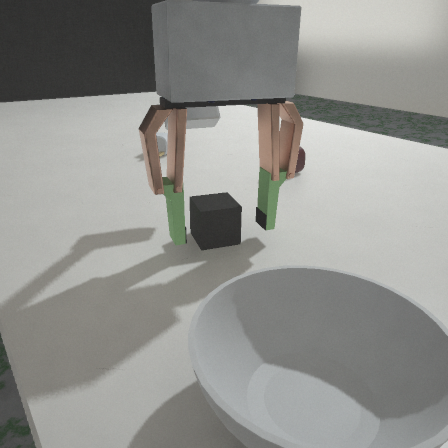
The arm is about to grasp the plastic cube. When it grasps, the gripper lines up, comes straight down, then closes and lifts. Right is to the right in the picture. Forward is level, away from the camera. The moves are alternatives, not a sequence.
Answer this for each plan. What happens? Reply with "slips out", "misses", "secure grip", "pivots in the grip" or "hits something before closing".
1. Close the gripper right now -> secure grip
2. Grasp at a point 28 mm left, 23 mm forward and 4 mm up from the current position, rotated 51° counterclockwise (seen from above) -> slips out
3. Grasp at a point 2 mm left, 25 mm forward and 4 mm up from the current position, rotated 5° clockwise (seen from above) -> secure grip
